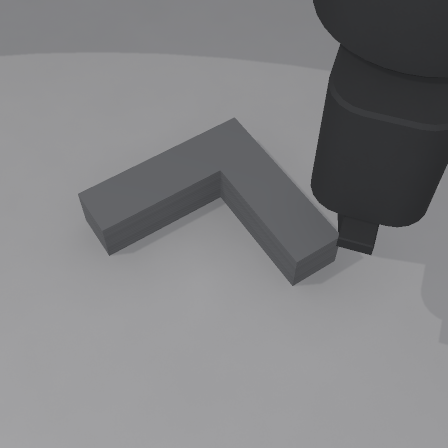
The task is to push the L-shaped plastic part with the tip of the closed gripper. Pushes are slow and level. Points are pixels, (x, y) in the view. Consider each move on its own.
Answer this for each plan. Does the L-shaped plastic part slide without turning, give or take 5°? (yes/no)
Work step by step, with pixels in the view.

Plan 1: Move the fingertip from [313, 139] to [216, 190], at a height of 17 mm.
Center of mass: [215, 196]
The line of the push goes through the center of mass.
That leaves almost no lever to turn it.
Answer: yes

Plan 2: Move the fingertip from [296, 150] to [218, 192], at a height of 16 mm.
Center of mass: [215, 196]
The line of the push goes through the center of mass.
That leaves almost no lever to turn it.
Answer: yes
